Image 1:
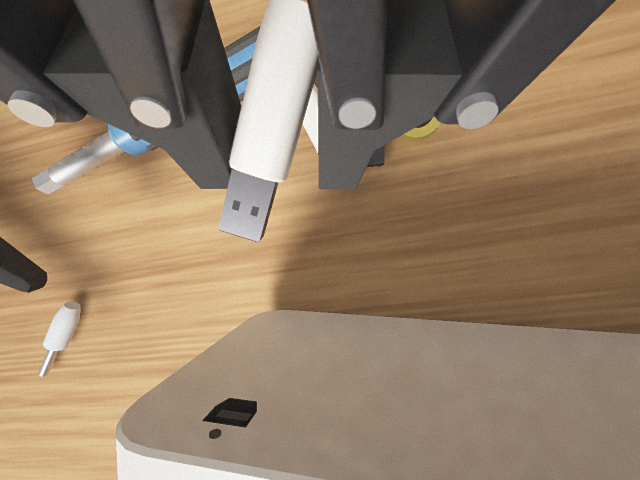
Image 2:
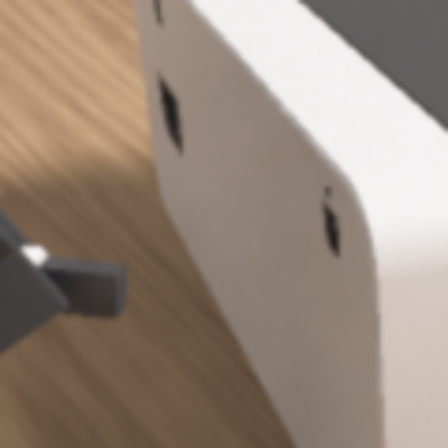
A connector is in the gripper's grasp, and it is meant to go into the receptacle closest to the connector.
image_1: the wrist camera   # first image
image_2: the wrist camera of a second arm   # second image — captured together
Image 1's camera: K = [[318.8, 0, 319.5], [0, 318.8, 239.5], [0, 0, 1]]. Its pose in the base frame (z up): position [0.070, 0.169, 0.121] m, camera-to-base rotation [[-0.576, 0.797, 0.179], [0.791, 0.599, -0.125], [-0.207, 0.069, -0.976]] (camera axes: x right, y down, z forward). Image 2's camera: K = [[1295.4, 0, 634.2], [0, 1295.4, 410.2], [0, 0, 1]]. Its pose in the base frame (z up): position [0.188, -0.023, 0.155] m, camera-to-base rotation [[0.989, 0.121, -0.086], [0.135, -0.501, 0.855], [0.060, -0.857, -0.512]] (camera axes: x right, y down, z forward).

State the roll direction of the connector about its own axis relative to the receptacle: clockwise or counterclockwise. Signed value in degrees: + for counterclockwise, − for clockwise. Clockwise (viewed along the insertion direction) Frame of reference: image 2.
12
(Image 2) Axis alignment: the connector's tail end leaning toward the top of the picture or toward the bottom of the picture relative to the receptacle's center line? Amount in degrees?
15 degrees up
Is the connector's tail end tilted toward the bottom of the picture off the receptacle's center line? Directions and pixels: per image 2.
no
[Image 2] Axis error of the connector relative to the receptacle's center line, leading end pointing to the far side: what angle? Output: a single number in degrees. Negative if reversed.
-15
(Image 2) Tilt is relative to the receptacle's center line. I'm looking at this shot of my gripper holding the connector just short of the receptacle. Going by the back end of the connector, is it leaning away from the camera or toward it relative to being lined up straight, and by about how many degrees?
Away from the camera, 15°
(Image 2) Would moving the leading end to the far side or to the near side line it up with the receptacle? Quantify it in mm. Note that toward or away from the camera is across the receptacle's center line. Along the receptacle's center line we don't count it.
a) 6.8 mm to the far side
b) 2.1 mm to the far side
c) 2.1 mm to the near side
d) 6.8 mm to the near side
c
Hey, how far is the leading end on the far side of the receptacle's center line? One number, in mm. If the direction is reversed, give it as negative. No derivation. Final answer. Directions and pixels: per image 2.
2.1
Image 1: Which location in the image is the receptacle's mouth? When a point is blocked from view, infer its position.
(233, 411)
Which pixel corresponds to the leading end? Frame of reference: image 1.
(243, 232)
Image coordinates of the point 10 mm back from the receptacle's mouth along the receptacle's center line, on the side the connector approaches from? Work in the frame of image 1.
(233, 359)
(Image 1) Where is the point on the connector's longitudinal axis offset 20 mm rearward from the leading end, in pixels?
(269, 130)
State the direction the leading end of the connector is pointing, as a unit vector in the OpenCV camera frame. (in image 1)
[-0.30, 0.91, 0.27]
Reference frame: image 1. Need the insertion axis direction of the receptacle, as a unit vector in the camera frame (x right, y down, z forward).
[-0.01, 1.00, 0.07]
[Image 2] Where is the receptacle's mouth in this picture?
(331, 231)
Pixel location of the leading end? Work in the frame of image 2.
(122, 293)
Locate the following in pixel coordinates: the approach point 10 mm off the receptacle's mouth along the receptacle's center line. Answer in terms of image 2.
(271, 239)
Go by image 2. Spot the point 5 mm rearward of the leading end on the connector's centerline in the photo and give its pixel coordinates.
(88, 289)
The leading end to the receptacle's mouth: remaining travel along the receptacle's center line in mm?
33.7 mm
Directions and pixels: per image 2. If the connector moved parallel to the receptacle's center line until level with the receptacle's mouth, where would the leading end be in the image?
(334, 261)
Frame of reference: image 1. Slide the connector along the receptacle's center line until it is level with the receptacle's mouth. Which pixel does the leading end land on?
(245, 395)
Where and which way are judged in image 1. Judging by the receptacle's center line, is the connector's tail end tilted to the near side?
yes
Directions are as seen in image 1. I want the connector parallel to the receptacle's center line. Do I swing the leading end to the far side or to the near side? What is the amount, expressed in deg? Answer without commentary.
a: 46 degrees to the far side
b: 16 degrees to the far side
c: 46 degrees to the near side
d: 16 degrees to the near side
d
